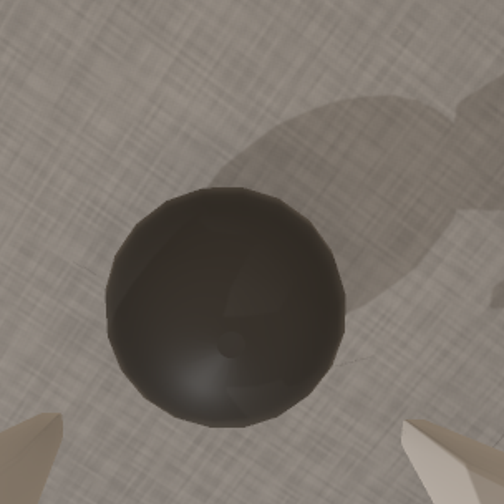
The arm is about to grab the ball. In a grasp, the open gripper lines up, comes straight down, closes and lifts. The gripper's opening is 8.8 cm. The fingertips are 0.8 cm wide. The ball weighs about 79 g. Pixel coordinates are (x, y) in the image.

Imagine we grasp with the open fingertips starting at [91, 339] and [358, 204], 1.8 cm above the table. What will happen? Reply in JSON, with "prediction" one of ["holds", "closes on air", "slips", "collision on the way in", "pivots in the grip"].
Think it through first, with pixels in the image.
Way in: clear.
The fingers overlap it by 4.5 cm from their tips.
Width at the pads: 6.2 cm
Once gripped, the pads press on it head-on.
Weight: about 79 g
Center of mass: [223, 305], 0.5 cm horizontally from the middle of where it's gripped
The pads can hold that.
Answer: {"prediction": "holds"}
